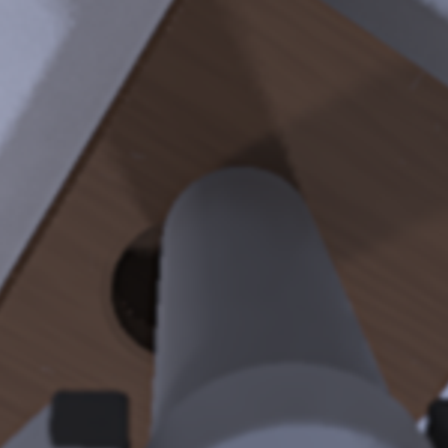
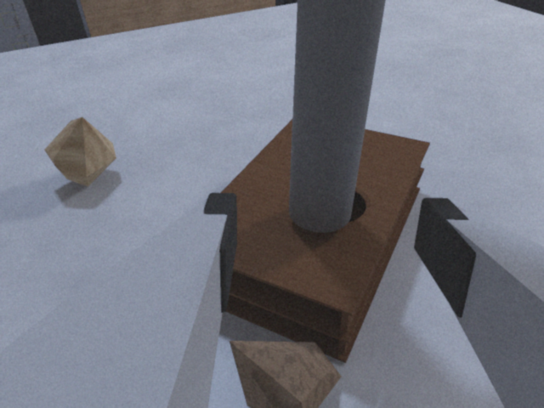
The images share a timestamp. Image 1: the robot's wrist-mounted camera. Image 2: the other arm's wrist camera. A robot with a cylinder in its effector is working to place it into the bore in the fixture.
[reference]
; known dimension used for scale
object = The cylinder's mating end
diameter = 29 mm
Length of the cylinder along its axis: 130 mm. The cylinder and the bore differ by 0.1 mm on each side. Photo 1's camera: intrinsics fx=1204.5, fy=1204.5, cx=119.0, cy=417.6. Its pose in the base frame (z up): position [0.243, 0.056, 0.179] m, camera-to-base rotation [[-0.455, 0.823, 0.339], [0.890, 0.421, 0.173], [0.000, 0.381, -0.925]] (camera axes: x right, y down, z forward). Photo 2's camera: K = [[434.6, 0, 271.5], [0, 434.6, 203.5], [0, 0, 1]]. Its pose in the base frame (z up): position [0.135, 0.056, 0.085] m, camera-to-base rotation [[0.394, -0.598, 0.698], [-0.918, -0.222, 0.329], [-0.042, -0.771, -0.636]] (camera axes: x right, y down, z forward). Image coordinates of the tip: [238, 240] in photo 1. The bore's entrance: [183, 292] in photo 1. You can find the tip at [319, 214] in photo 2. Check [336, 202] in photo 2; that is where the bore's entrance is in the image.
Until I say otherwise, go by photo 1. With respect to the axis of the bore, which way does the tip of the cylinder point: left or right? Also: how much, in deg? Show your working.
Tip at [238, 240]
50 mm back along its center line: [252, 319]
If it were straight, that would be at [267, 319]
The difference has a component of 15.1 px left
At about 6.52 px/mm, that's 15.1 / 6.52 = 2.3 mm
Its back end leans asin(2.3 / 50) = 3° that way, so its tip points right
Final answer: right, 3°
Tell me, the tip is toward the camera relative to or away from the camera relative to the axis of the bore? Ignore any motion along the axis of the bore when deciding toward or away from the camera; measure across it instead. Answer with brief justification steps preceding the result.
Photo 1: tip at [238, 240], bore at [183, 292]
Photo 2: tip at [319, 214], bore at [336, 202]
Let g be the gap along the axis, d the offset away from photo 1's camera, and s the offset to the right in photo 1
s ≈ 12.9 mm
In photo 1 it looks -7.9 mm out along the axis: 0.29 g + 0.95 d - 0.09 s = -7.9
In photo 2 it looks -6.1 mm out along the axis: 0.77 g + 0.56 d - 0.3 s = -6.1
Solving: g = 2.9 mm, d = -8.0 mm
Final answer: toward
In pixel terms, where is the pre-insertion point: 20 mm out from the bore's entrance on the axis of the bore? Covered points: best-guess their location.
[189, 323]
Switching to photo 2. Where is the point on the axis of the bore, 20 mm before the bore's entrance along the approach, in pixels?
[338, 169]
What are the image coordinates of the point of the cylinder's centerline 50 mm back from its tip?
[329, 119]
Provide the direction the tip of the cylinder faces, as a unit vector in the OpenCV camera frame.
[-0.01, 0.77, 0.63]
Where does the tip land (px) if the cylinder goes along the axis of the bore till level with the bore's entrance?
[319, 219]
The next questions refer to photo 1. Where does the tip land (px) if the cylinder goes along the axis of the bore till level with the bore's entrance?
[237, 236]
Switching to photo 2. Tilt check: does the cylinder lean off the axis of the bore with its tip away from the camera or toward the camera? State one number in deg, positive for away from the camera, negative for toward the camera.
0
